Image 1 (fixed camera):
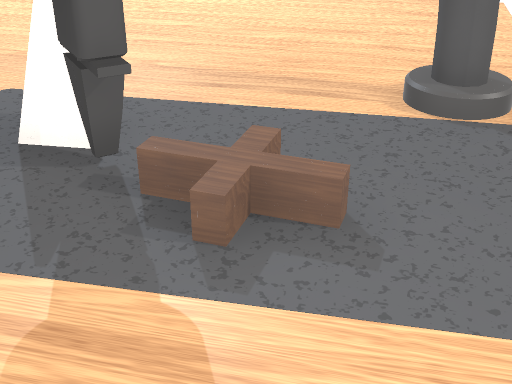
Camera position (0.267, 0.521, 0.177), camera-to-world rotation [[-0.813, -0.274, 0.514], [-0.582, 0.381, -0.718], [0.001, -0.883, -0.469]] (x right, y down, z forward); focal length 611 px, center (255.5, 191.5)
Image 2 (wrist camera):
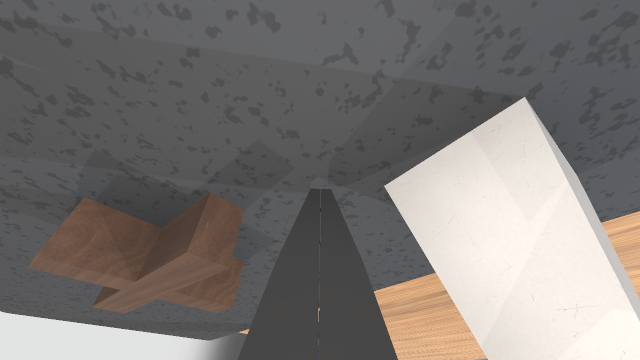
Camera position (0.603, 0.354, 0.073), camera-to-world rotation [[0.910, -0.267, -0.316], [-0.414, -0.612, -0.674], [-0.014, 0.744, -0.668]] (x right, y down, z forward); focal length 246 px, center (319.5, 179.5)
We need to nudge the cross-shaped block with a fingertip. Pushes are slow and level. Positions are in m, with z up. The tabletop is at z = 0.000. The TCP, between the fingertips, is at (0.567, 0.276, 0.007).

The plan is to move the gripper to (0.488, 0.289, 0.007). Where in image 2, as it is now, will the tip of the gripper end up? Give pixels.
(167, 221)

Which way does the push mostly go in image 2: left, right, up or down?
left

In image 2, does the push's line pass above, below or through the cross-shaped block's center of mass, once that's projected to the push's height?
Above it

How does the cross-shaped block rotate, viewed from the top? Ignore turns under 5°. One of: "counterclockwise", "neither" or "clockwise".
counterclockwise

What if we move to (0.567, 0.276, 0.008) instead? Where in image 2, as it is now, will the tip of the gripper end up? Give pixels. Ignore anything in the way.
(320, 201)

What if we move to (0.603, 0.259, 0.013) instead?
(414, 210)
